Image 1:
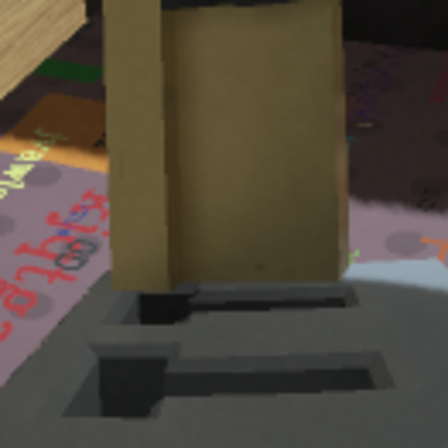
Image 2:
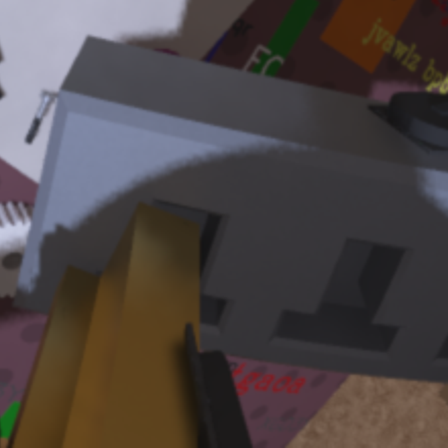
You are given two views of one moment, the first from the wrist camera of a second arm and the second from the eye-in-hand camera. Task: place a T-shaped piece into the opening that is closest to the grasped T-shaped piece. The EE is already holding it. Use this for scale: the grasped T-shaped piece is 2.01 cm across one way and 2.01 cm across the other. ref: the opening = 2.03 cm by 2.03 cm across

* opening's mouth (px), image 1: (235, 300)
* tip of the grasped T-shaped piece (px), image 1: (241, 273)
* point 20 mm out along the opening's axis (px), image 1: (228, 87)
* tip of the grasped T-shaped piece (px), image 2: (141, 264)
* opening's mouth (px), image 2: (172, 268)
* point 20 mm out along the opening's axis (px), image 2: (165, 351)
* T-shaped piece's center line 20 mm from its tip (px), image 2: (130, 349)
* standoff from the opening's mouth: 1.7 mm
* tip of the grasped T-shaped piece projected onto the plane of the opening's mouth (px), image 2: (142, 258)
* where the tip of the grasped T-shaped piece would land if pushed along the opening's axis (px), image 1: (242, 291)
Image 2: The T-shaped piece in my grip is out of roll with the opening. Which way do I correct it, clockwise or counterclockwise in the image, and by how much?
Counterclockwise, by 9°.
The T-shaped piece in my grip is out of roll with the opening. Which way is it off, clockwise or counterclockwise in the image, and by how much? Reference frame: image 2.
Clockwise, by 9°.
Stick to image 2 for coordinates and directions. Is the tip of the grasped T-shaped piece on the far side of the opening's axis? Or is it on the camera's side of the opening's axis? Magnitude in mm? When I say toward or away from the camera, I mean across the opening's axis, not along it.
1.3 mm to the camera's side
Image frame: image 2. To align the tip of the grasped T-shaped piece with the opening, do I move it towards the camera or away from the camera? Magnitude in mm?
1.3 mm away
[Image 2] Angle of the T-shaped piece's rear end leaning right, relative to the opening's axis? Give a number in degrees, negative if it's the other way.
1
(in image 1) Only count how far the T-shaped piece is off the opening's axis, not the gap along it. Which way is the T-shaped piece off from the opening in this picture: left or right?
right
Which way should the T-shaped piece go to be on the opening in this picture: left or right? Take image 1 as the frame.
left
